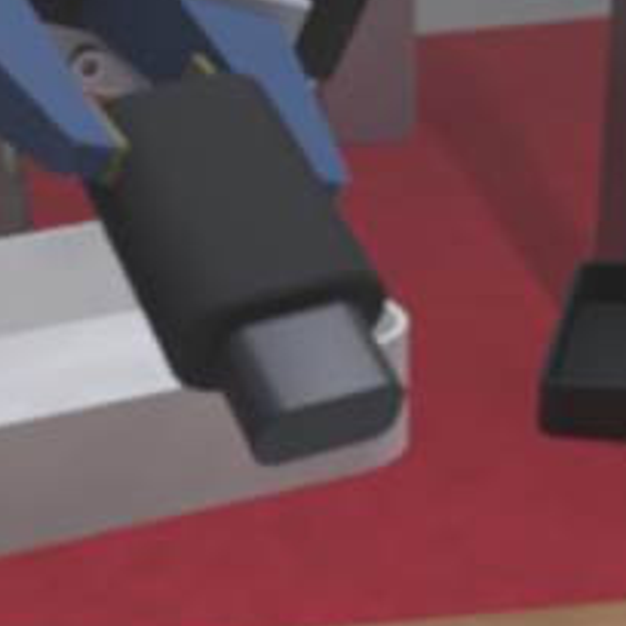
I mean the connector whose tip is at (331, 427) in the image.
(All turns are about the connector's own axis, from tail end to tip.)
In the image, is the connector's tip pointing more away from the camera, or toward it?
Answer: Toward
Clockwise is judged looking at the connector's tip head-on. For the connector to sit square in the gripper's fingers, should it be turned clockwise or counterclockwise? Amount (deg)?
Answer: 25° clockwise
